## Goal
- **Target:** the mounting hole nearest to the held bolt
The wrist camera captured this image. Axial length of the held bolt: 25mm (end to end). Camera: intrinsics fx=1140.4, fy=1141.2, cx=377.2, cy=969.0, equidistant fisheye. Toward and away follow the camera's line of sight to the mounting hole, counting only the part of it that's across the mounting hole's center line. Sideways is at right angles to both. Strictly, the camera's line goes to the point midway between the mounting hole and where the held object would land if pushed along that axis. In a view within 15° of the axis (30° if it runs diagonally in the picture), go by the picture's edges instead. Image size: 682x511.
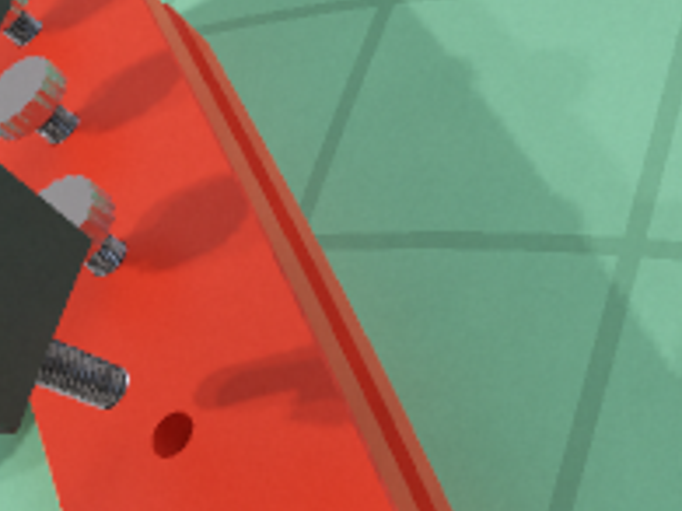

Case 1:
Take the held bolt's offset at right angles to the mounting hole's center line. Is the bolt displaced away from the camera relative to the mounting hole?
Yes

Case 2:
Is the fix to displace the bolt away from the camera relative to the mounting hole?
No

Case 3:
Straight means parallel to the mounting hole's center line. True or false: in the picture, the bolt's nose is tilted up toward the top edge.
True

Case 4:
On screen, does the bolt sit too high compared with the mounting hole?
Yes

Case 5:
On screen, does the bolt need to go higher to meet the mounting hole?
No

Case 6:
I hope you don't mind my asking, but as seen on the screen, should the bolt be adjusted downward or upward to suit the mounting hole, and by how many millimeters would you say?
Downward, 1 mm
